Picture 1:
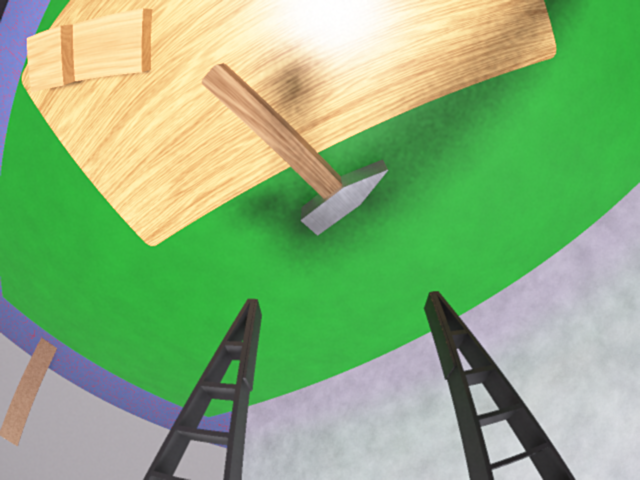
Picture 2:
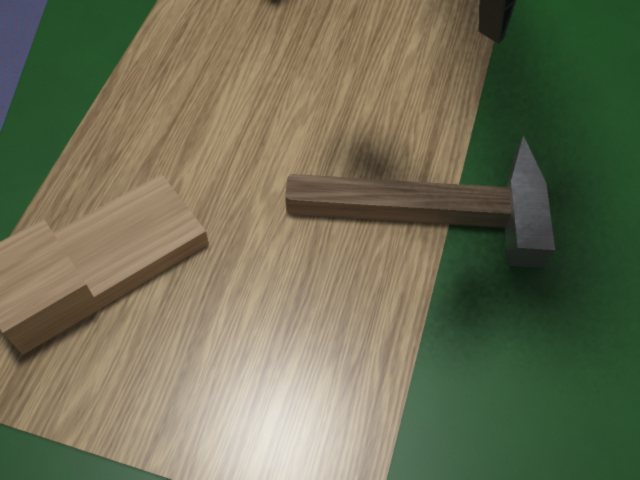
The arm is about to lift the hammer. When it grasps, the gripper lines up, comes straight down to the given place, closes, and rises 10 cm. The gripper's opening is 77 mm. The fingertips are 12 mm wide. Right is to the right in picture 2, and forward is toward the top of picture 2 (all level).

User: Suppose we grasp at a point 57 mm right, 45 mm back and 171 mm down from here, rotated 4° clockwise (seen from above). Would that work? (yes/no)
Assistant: no
